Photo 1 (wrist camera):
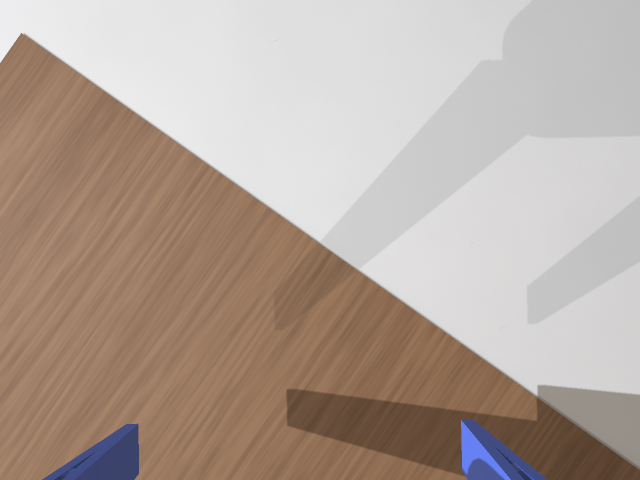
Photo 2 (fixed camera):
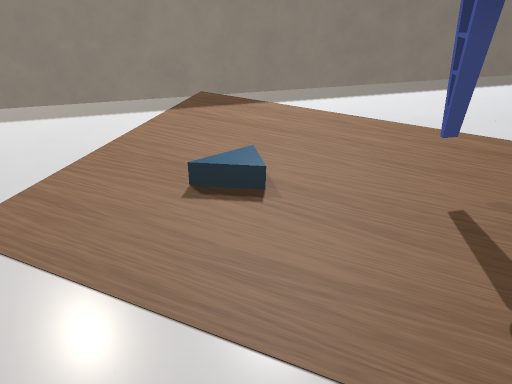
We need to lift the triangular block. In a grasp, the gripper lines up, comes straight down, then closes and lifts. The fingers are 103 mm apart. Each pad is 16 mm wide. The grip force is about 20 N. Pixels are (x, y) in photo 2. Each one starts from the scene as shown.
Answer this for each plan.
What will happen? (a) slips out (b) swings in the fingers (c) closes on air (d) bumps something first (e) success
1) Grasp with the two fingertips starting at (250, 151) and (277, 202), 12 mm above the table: e
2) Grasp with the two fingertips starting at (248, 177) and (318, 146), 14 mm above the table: d
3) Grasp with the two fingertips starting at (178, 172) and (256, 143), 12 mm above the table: c
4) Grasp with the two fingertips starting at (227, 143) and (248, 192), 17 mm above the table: e
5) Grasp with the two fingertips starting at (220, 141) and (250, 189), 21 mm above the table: e
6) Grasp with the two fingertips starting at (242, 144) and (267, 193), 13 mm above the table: e
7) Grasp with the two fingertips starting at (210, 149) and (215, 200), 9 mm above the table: e
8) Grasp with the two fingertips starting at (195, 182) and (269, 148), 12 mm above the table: e
